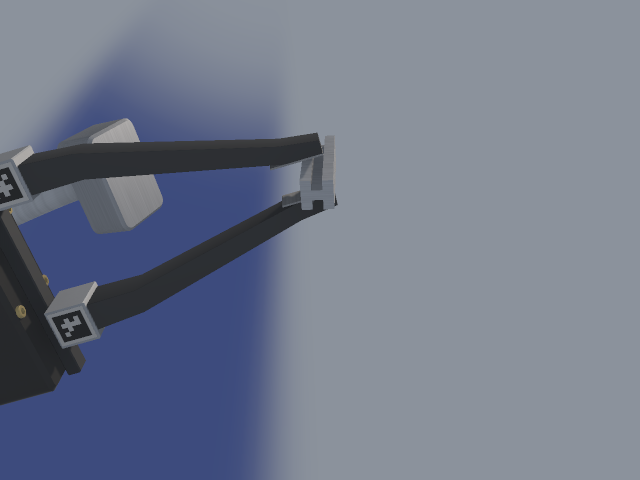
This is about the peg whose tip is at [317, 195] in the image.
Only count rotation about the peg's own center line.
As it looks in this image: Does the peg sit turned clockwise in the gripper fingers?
Yes
